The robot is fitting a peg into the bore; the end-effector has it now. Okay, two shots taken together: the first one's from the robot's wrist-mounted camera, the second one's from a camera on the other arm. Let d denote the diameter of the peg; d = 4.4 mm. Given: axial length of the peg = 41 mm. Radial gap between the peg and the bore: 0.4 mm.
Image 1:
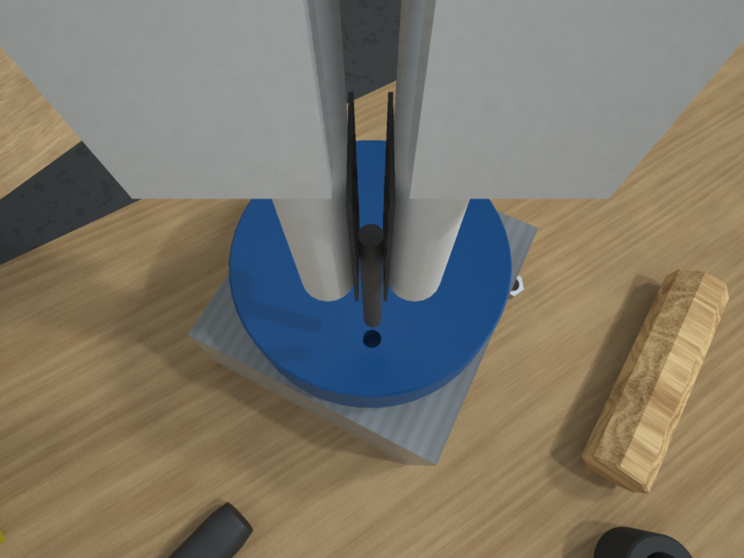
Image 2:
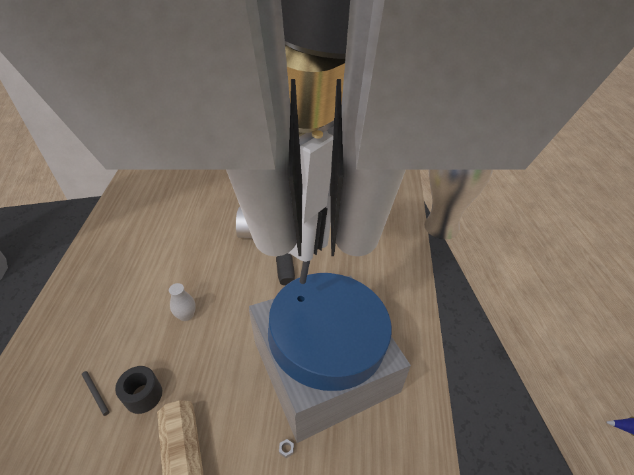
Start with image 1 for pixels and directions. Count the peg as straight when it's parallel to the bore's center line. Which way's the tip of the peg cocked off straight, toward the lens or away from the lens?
Toward
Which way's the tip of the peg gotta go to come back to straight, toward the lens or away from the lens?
Away
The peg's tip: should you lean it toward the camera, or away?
away
